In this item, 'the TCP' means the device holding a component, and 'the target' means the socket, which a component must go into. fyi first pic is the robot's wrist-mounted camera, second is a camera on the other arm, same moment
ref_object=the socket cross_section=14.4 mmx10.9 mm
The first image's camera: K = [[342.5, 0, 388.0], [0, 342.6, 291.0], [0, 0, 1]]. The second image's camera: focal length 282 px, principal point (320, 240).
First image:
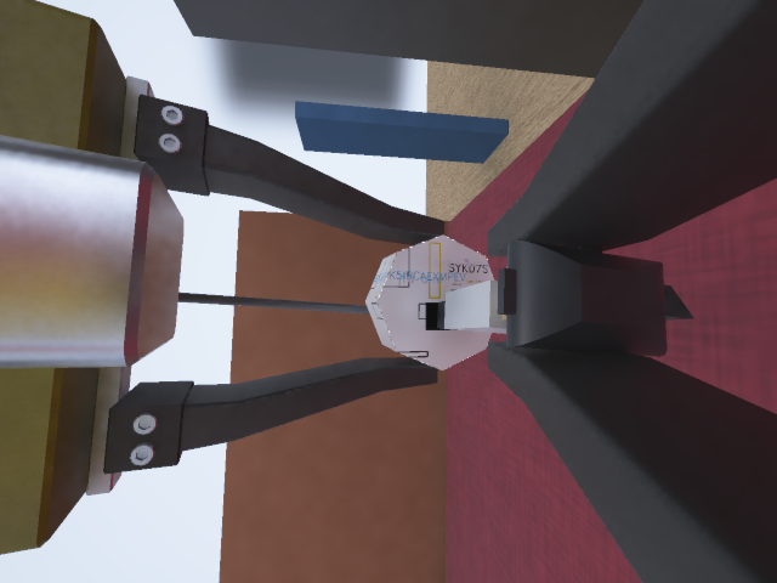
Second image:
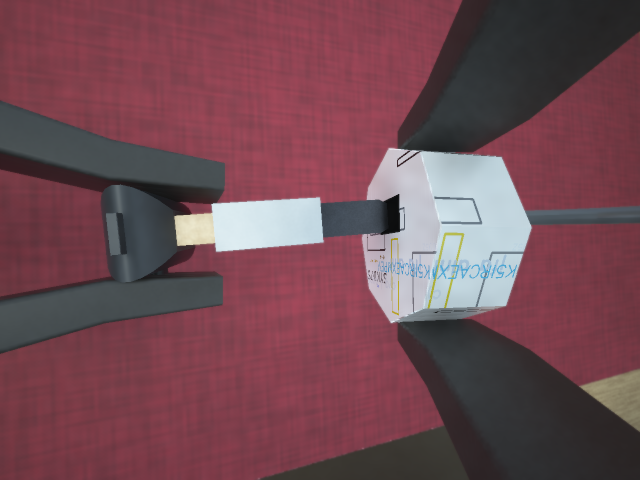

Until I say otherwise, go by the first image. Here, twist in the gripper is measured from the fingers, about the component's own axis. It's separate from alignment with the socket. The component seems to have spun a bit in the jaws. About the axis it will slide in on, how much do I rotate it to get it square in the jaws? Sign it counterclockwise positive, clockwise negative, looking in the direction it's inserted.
5°
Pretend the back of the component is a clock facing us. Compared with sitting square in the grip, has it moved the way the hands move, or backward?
It has moved the way the hands move, 5°.
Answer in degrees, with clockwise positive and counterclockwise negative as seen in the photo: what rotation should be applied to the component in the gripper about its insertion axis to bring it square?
-5°
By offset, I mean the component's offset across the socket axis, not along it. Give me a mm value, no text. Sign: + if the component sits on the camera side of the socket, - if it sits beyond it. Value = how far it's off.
-2.4
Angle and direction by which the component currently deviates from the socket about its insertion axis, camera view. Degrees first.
5° clockwise
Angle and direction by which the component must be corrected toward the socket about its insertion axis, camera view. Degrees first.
5° counterclockwise
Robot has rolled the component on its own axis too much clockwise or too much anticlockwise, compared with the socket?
clockwise
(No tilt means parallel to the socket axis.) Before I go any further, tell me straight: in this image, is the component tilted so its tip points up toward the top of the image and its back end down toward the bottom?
No
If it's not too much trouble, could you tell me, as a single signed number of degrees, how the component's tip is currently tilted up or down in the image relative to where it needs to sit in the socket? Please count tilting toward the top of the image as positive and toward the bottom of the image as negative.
-5°
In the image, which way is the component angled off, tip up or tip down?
Tip down
